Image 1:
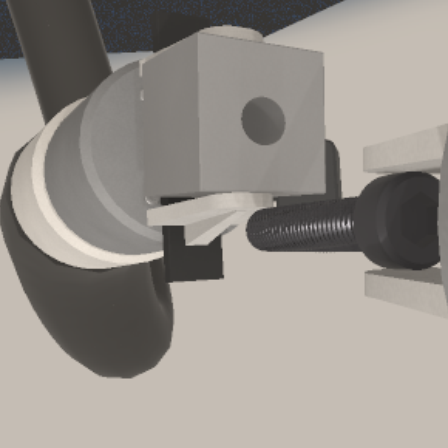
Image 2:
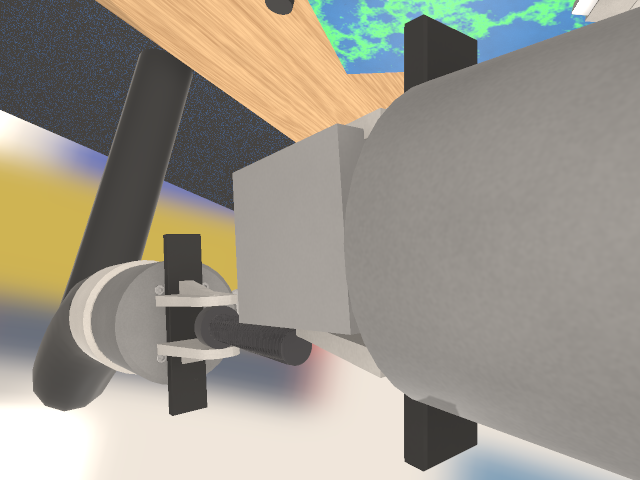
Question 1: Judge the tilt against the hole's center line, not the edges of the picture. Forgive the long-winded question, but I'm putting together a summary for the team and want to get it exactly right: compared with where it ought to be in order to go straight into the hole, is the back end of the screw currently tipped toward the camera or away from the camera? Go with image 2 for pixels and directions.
Away
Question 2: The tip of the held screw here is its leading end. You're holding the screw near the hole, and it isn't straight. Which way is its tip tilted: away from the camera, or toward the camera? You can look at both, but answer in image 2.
toward
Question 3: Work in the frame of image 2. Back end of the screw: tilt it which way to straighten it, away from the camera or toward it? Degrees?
Toward the camera, 3°
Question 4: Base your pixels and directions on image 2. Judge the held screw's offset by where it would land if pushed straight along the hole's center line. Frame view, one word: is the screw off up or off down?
down
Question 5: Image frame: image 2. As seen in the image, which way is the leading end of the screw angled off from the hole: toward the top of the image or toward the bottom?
bottom
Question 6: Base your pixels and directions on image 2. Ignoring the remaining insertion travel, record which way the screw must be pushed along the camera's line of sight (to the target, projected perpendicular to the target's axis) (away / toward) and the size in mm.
Toward, 5.4 mm
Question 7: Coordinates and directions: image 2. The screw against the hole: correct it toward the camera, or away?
toward the camera
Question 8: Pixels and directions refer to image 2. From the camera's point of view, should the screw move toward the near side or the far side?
Toward the near side.
